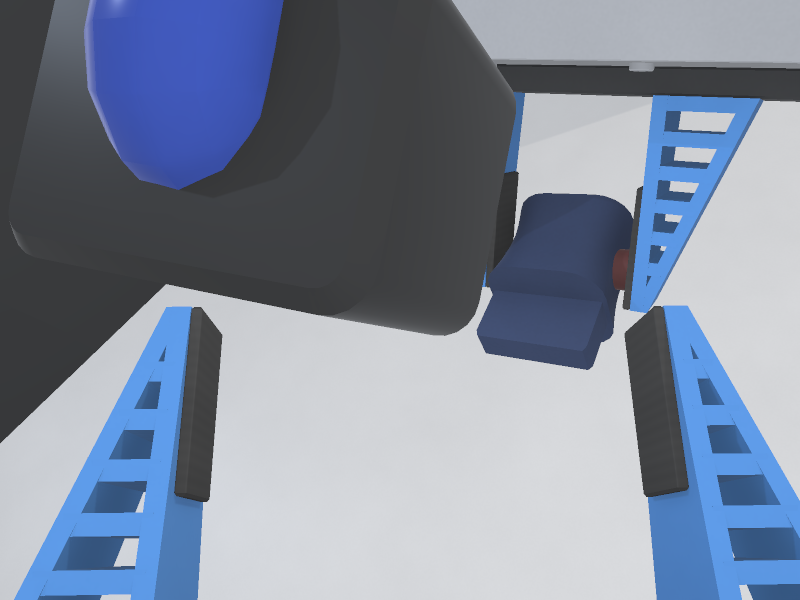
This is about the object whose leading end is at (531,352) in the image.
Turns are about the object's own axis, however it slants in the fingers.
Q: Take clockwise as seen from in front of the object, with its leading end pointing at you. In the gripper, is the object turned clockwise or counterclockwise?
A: counterclockwise
